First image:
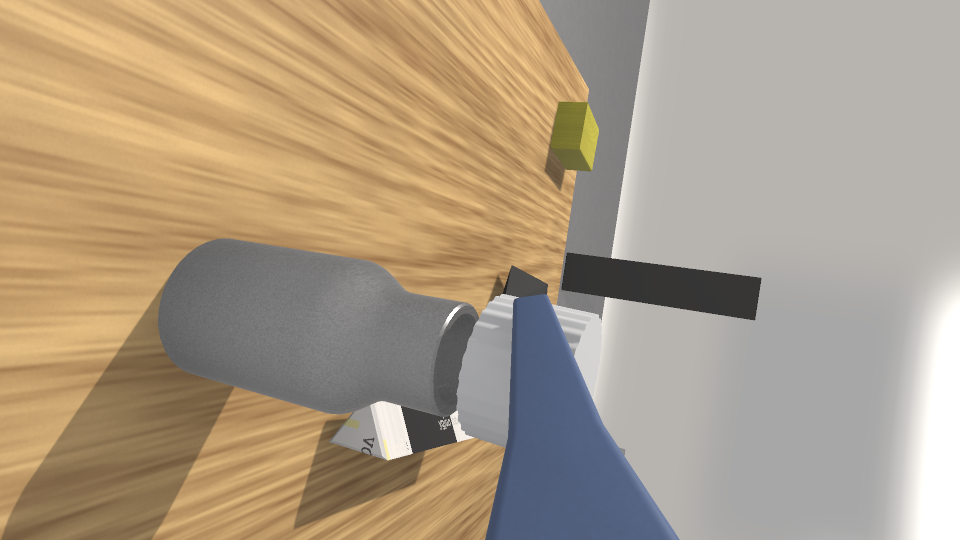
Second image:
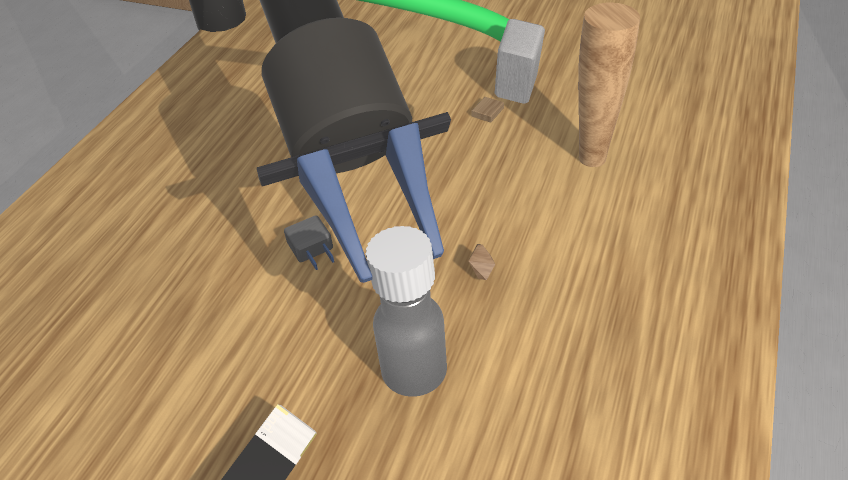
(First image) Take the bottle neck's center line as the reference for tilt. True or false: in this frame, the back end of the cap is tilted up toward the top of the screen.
False
